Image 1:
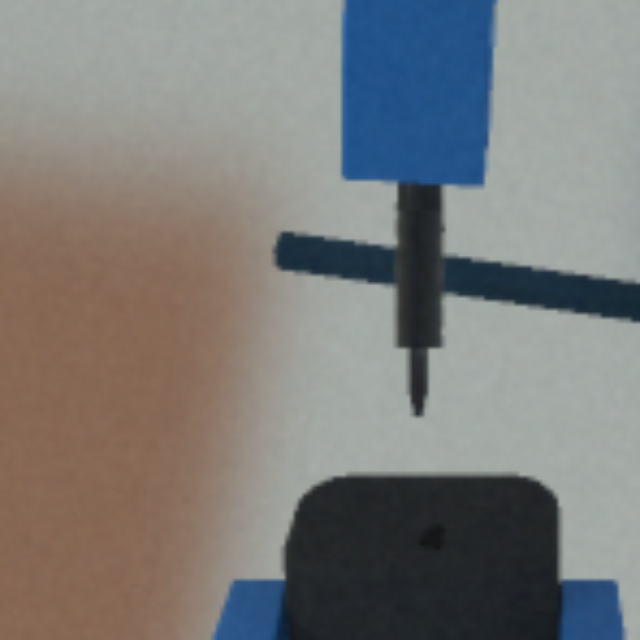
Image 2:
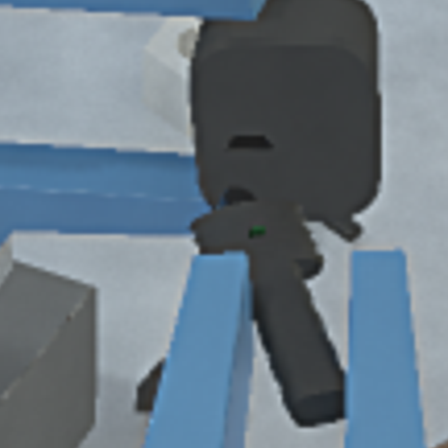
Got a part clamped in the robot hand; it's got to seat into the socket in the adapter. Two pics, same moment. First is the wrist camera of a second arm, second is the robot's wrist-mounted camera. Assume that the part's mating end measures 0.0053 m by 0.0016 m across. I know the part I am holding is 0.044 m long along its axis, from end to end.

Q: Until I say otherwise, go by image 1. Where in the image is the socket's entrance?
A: (432, 536)
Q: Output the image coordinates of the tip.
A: (418, 416)
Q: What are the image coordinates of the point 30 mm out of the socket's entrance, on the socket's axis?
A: (423, 250)
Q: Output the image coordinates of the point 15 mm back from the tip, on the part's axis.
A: (419, 262)
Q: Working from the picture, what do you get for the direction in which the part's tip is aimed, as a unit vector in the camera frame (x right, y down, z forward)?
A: [-0.02, 0.99, 0.11]
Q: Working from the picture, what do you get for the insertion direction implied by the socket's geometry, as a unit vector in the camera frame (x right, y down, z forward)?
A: [0.00, 0.92, 0.39]
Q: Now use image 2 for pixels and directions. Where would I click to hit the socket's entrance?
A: (249, 142)
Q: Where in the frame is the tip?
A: (233, 189)
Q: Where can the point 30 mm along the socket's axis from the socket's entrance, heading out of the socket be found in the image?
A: (228, 270)
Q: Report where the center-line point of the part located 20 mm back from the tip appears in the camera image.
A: (270, 278)
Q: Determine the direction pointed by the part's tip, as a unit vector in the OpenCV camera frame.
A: [-0.31, -0.46, 0.83]
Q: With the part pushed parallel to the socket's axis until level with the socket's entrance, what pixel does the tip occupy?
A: (242, 136)
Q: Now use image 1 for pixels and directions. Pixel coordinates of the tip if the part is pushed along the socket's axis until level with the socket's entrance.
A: (422, 540)
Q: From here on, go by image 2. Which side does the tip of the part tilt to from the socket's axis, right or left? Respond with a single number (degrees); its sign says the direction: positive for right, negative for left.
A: -17
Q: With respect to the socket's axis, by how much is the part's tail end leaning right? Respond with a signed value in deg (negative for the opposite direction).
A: 17
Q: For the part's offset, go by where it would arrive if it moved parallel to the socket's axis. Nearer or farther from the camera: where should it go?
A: farther
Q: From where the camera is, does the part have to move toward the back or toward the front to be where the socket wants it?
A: back
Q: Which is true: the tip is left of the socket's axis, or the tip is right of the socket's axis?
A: left
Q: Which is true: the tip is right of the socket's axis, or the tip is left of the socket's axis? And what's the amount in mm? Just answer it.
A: 1.0 mm left
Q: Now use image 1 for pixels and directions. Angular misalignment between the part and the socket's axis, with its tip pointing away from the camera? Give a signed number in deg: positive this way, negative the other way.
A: -17
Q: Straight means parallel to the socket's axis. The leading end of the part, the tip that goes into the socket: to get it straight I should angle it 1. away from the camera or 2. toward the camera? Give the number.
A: 1
